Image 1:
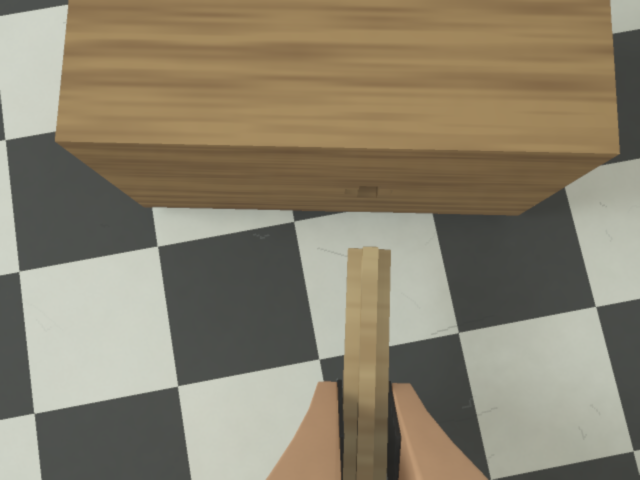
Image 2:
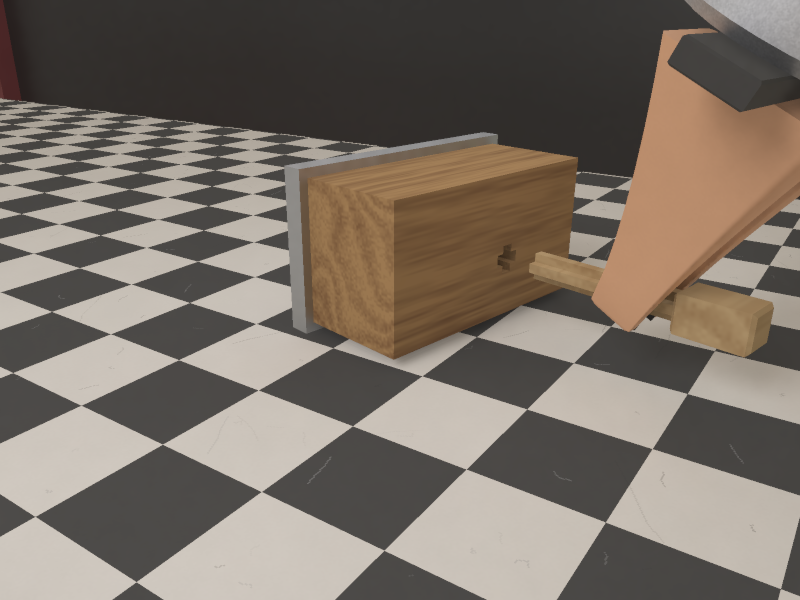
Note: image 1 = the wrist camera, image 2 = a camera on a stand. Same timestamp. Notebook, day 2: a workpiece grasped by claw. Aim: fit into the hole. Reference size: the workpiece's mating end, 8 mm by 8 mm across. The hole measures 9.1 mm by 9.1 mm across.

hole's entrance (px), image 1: (368, 192)
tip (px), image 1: (369, 249)
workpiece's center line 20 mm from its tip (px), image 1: (366, 357)
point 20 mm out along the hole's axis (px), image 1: (367, 295)
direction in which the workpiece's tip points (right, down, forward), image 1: [0.04, -0.99, 0.17]
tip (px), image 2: (537, 264)
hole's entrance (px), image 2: (506, 258)
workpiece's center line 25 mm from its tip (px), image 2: (609, 286)
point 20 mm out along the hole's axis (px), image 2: (560, 274)
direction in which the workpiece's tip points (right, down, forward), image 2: [-0.68, -0.28, 0.68]
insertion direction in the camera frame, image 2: [-0.69, -0.28, 0.67]
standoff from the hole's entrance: 11 mm
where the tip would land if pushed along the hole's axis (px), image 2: (507, 256)
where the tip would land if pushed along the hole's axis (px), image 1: (369, 191)
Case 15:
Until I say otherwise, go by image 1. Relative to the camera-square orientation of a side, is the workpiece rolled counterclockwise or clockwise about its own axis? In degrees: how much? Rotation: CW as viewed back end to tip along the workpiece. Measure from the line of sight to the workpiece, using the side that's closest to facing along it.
4° clockwise
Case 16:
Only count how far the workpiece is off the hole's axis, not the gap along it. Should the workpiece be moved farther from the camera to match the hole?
Yes
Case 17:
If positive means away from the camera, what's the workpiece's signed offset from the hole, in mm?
-1 mm
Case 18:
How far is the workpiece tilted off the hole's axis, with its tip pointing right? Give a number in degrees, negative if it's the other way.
1
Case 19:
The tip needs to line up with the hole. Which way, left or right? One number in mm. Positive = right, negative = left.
0
